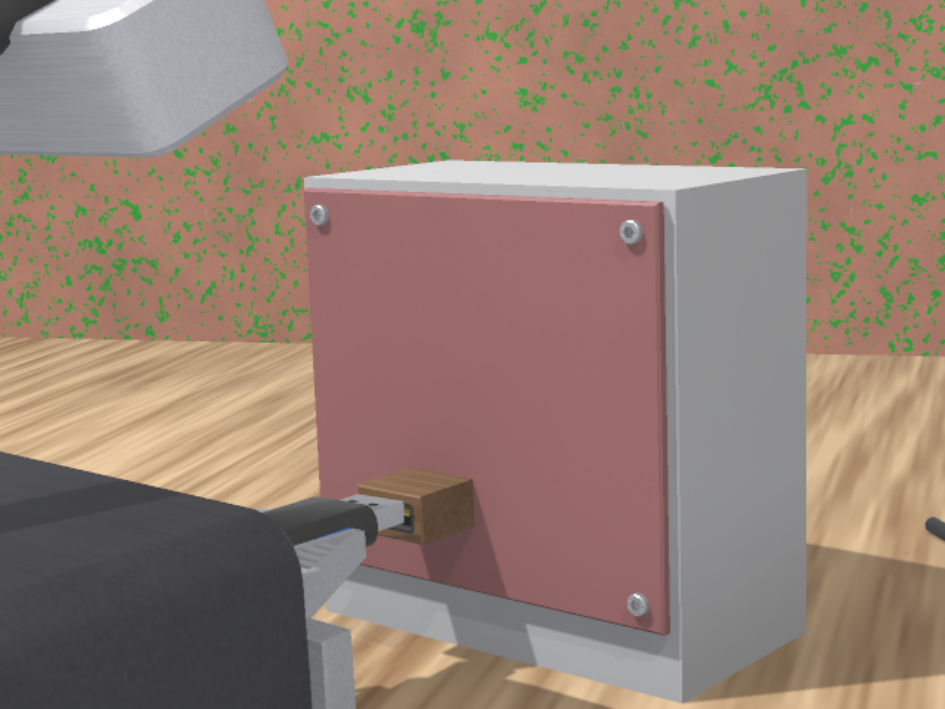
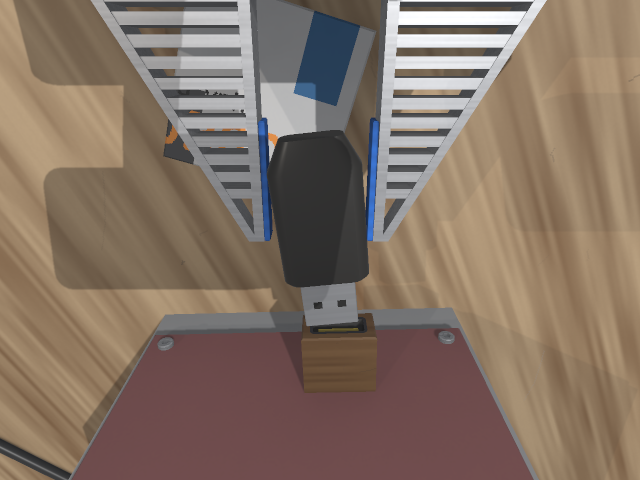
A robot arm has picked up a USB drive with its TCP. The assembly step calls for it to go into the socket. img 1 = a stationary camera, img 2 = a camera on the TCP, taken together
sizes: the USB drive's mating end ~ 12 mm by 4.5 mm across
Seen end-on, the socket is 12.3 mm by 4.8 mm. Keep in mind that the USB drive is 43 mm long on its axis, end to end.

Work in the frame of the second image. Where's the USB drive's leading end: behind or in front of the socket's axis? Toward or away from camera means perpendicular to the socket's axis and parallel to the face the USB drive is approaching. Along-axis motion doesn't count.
in front

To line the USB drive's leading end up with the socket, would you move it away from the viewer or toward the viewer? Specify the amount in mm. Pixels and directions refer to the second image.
away, 2.5 mm

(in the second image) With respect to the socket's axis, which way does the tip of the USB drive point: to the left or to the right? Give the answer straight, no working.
right

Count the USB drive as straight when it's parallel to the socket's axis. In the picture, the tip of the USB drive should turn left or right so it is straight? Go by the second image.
left

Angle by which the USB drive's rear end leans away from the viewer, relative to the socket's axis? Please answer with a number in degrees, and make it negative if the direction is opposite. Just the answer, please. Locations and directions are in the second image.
-2

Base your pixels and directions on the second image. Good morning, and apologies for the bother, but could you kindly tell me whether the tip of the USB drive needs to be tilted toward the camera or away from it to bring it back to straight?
Toward
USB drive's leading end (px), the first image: (380, 508)
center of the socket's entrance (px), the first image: (388, 514)
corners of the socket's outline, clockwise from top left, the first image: (366, 498), (410, 507), (411, 530), (367, 521)
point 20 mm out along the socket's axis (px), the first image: (319, 538)
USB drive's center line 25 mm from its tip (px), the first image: (298, 535)
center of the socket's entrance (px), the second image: (338, 325)
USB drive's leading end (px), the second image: (332, 318)
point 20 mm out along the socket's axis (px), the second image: (337, 251)
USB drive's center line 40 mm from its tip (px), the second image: (312, 151)
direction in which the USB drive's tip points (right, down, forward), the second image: [0.11, 0.89, 0.43]
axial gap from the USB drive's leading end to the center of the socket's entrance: 3.9 mm
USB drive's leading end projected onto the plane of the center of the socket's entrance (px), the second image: (332, 331)
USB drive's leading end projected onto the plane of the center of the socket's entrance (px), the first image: (393, 503)
